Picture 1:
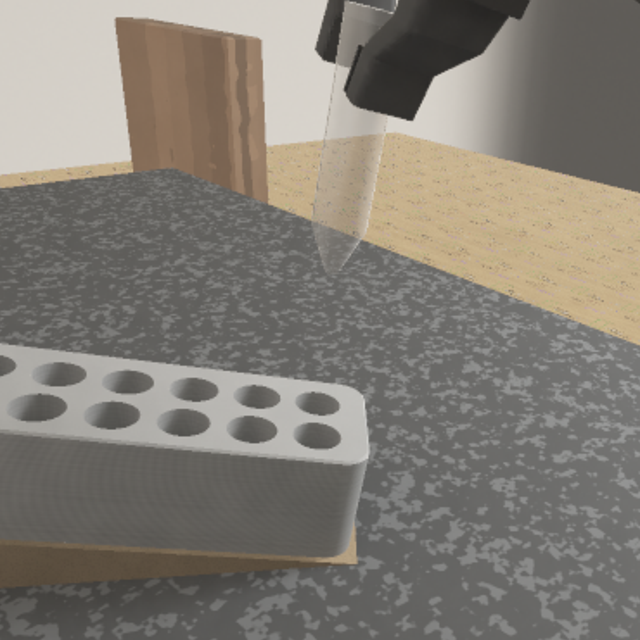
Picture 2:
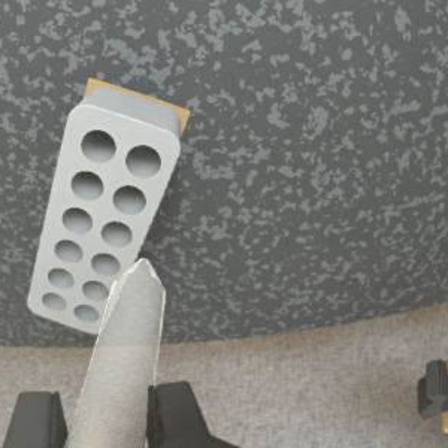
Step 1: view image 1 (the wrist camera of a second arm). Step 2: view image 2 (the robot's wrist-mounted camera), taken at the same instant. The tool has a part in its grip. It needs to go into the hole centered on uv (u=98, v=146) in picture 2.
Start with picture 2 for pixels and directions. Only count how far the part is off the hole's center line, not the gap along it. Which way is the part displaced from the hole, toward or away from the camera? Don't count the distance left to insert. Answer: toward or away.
away
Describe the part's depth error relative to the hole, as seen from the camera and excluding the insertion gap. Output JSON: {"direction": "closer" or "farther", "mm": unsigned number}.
{"direction": "farther", "mm": 6.3}
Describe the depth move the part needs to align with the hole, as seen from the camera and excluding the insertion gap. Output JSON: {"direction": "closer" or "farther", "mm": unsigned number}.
{"direction": "closer", "mm": 6.3}
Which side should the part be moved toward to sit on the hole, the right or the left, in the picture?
left
